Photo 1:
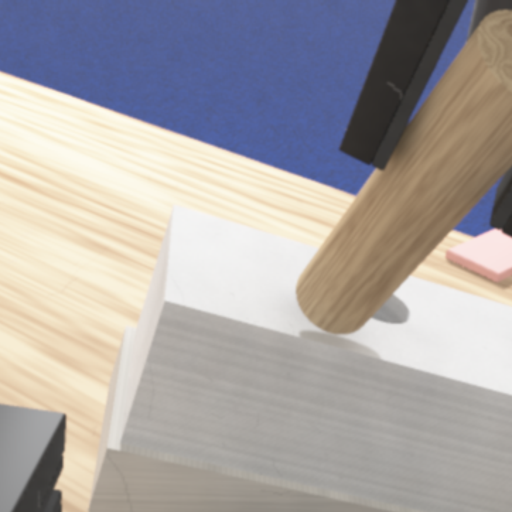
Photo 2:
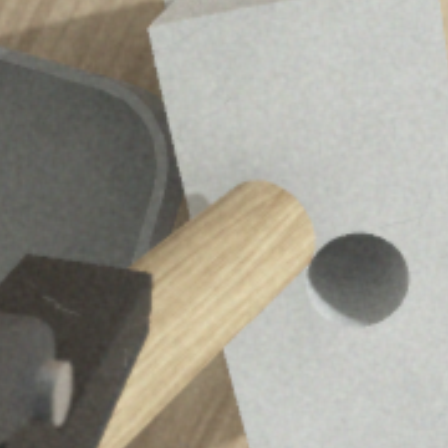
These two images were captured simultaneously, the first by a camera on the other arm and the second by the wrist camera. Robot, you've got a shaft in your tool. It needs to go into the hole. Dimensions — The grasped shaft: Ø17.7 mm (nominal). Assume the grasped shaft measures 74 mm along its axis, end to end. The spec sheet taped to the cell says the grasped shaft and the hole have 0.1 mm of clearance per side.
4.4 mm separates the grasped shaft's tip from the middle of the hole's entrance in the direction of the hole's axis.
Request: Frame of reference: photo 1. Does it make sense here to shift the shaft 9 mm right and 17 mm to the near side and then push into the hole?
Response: No. That move goes the wrong way. Swing the shaft's back end 10° left and 28° to the far side, pivoting on its tip. Shift the shaft 9 mm right and 17 mm to the far side. Then slide it straight in.

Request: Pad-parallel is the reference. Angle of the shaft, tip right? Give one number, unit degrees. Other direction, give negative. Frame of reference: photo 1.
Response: -7
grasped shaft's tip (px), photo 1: (333,298)
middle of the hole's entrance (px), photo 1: (375,301)
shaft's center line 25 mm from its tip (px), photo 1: (384,236)
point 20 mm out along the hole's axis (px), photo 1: (410,227)
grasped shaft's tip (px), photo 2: (267,230)
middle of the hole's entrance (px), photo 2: (357,281)
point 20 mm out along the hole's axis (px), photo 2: (366,334)
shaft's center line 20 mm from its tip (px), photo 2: (200,287)
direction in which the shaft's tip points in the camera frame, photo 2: [0.39, -0.50, 0.78]
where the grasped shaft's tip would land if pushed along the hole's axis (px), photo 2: (267,220)
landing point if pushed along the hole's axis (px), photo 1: (326,315)

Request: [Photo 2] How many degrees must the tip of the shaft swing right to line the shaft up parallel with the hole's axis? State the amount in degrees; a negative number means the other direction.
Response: -29

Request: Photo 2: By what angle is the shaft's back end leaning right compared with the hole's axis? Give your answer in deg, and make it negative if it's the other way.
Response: -29

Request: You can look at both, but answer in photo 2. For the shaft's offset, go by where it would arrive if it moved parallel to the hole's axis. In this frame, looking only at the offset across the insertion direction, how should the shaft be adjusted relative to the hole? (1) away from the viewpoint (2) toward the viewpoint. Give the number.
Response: 1

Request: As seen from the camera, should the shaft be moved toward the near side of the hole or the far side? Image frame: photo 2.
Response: far
